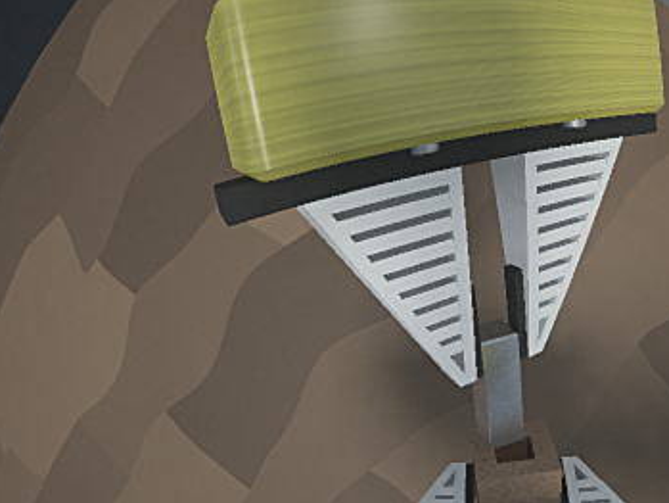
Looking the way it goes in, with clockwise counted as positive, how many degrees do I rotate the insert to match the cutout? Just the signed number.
+15
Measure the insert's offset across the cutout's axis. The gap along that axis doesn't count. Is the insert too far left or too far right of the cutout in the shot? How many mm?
Left, 3.4 mm
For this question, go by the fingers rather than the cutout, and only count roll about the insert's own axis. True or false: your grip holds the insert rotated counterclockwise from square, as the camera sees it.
False
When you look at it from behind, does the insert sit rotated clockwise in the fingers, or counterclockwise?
clockwise
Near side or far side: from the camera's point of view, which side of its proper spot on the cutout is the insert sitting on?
Far side
